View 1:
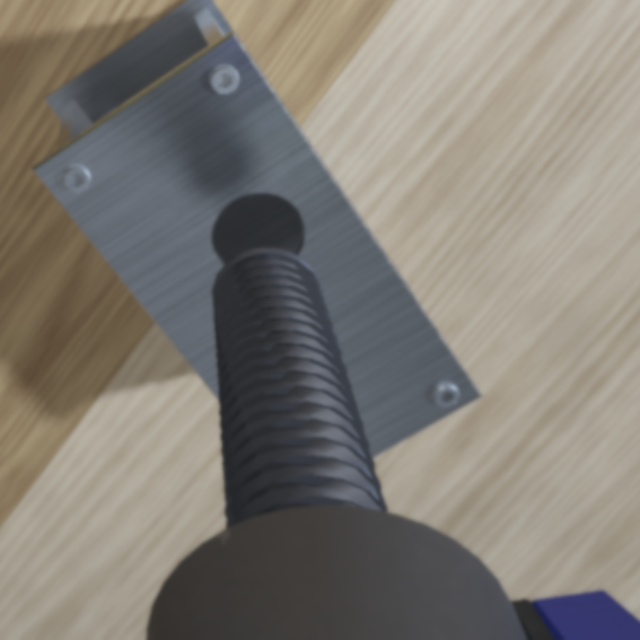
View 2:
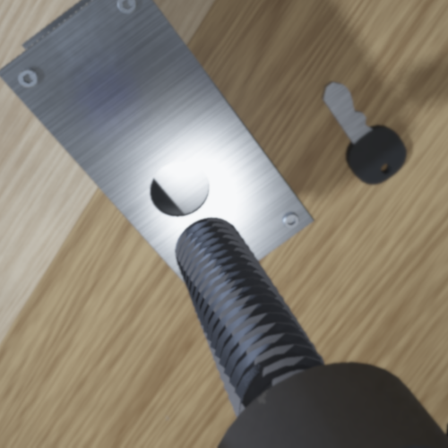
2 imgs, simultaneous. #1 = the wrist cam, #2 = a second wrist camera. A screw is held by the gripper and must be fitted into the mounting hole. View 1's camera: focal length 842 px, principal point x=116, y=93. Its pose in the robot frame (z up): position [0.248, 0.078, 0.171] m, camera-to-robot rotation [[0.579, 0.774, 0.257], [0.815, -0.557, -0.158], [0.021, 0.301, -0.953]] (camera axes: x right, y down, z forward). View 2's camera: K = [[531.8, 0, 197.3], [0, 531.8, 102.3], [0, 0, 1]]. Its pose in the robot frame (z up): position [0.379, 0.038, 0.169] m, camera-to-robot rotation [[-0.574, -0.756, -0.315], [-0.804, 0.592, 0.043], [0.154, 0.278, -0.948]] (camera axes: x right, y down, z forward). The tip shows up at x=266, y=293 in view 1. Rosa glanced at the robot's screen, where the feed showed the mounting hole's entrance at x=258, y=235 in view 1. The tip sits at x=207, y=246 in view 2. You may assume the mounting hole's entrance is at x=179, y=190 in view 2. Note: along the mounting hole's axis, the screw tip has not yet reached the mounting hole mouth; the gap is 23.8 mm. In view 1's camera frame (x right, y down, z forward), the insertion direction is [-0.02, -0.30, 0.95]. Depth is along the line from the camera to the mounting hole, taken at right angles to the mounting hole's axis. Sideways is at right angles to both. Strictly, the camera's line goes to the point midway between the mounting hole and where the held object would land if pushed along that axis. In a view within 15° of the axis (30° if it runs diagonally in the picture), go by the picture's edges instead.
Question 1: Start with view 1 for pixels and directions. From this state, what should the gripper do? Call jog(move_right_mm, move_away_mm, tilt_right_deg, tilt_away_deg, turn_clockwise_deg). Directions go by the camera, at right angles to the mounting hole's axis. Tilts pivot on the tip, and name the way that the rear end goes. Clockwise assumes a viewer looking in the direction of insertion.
jog(2.0, 4.0, 5, 1, 0)
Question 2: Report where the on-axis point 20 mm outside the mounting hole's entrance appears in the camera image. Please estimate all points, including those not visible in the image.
x=282, y=297
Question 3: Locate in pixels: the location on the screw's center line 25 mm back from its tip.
x=286, y=409
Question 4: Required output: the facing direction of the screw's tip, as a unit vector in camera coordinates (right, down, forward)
[0.07, -0.31, 0.95]
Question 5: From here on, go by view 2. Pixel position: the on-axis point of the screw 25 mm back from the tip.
x=243, y=315
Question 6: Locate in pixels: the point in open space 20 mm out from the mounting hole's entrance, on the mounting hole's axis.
x=190, y=227
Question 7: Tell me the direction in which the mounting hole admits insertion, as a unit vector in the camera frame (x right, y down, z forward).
[-0.15, -0.28, 0.95]
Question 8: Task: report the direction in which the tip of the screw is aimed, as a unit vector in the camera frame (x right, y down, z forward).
[-0.25, -0.26, 0.93]
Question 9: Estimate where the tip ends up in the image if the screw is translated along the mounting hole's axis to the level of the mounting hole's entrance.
x=192, y=199
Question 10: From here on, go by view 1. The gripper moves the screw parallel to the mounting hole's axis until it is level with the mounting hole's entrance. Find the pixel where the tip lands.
x=239, y=220
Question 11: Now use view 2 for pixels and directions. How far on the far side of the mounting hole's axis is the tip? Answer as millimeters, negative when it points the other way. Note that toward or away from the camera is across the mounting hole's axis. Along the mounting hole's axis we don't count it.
+3.8
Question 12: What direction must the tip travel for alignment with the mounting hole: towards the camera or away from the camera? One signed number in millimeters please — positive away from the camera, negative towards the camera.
-3.8
